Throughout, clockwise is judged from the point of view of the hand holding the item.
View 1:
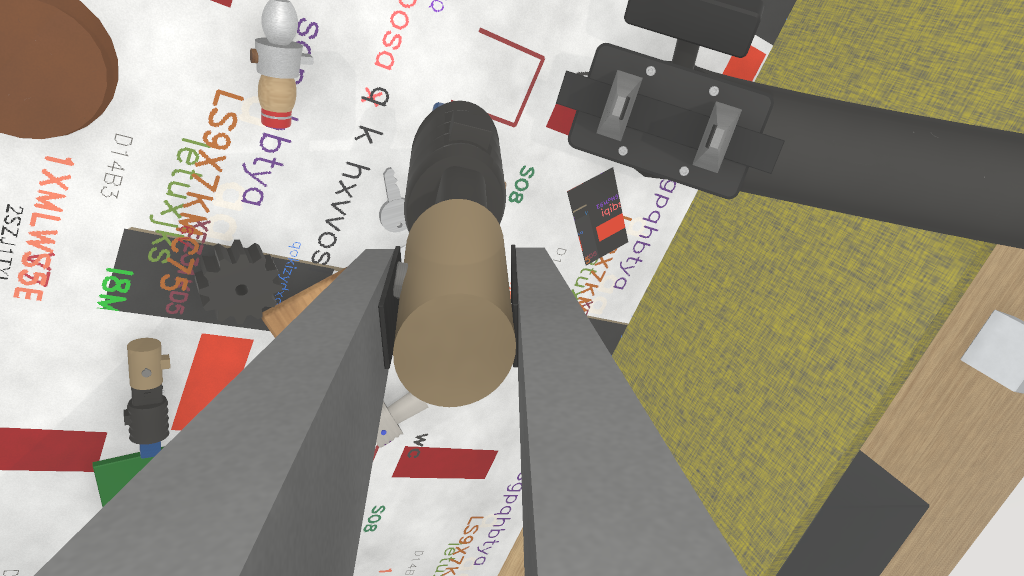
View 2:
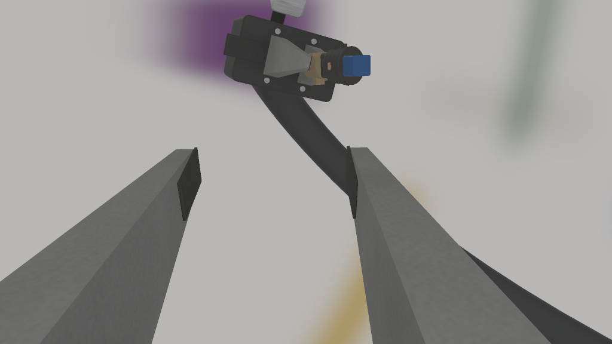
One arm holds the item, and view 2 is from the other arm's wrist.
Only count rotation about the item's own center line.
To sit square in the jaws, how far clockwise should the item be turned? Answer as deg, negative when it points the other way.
-16

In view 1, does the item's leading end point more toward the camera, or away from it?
Away

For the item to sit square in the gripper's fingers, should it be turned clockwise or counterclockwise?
Counterclockwise
